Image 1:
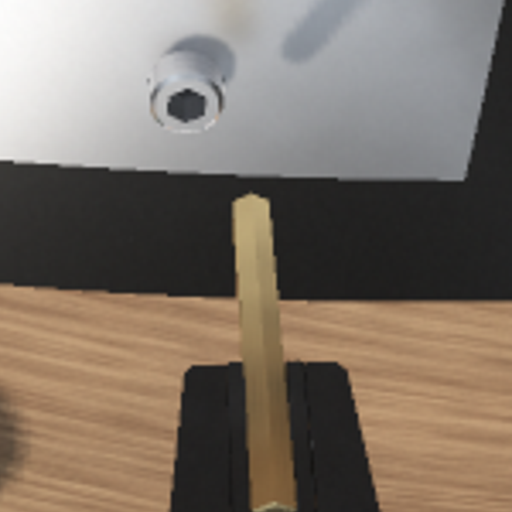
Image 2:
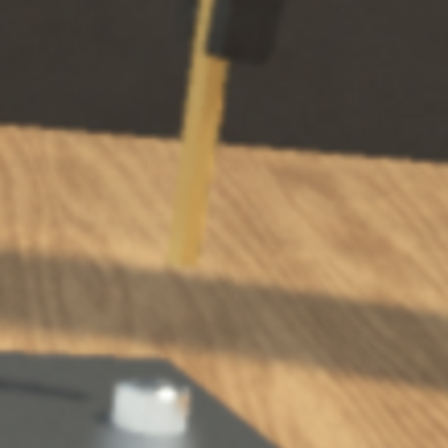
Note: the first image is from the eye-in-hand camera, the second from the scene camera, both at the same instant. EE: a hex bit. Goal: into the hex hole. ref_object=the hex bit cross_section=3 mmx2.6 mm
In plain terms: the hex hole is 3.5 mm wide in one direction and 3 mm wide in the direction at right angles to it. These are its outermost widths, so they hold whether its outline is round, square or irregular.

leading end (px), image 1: x=250, y=207
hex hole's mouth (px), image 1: x=186, y=105
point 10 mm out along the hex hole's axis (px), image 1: x=188, y=182
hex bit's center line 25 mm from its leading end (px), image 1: x=269, y=454
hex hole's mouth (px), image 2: x=154, y=383
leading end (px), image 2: x=182, y=264
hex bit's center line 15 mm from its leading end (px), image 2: x=206, y=88
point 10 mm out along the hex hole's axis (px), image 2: x=169, y=266
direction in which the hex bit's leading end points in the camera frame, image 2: [-0.08, 0.95, 0.30]
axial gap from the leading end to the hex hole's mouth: 9.3 mm
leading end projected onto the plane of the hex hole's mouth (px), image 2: x=167, y=370
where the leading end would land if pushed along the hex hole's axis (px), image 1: x=244, y=136
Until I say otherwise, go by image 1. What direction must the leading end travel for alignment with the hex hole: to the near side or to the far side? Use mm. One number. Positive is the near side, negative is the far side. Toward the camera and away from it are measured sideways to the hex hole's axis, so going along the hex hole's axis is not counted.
3.4
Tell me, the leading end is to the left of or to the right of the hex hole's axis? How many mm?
right, 4.5 mm
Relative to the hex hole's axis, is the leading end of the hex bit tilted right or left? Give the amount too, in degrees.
0°
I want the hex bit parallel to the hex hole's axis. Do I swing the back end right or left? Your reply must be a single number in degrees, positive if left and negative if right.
0
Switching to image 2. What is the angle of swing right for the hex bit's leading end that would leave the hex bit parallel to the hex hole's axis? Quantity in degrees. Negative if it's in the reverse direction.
0
